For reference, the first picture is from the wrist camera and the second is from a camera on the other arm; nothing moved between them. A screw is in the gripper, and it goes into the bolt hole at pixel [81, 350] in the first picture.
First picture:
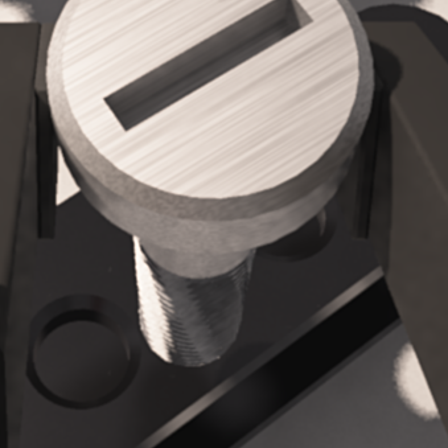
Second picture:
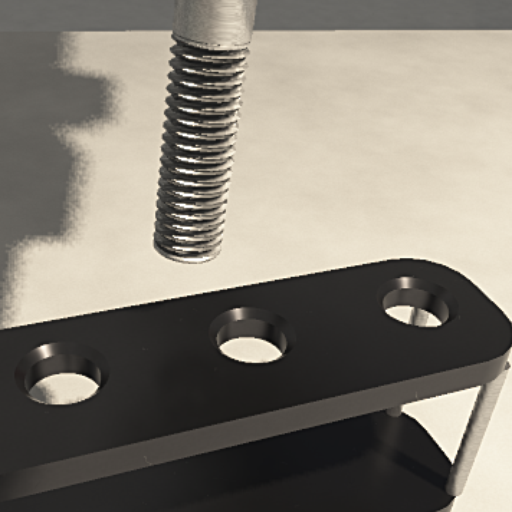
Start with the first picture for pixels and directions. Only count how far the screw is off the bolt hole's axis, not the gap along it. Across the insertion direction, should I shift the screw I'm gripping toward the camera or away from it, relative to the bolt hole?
I should shift it away from the camera.

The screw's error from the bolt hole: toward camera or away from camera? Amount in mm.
Toward camera, 0.6 mm.

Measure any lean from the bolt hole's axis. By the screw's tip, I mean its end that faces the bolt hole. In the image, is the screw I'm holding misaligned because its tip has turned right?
Yes

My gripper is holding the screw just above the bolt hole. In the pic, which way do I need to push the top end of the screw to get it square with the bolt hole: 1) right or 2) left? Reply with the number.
1

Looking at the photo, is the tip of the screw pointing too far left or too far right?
It's pointing too far right.

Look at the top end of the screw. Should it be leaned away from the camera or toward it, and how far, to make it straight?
Away from the camera, 6 degrees

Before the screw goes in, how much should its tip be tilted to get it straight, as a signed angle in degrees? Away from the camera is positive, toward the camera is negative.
-6°

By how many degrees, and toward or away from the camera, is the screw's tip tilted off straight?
6 degrees, away from the camera.

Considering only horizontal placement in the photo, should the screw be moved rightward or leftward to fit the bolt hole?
It should be moved leftward.
